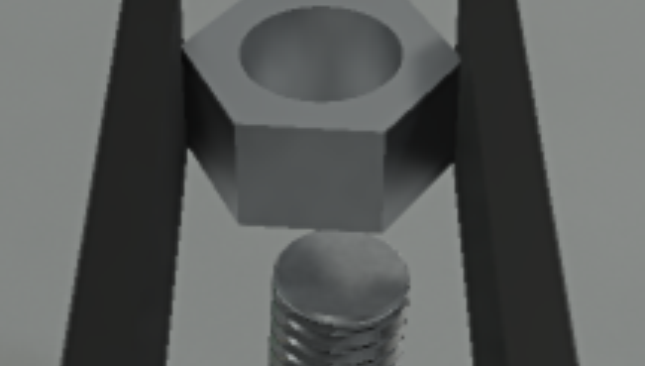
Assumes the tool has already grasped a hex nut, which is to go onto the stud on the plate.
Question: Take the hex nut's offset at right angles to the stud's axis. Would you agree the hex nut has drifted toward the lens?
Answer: No
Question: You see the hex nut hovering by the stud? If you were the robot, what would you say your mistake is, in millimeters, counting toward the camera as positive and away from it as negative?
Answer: -1.7 mm
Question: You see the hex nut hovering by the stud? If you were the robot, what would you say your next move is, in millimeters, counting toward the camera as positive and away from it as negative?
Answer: +1.7 mm
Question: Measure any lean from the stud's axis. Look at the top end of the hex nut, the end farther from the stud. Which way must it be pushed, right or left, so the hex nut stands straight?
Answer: Right
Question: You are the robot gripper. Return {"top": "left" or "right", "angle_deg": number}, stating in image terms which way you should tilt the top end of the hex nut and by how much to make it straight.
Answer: {"top": "right", "angle_deg": 3}
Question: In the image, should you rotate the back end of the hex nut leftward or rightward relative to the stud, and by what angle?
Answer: Rightward, 3°
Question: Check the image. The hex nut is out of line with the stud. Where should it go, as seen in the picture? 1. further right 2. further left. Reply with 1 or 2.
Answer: 1
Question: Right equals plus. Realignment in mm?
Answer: 1.9 mm
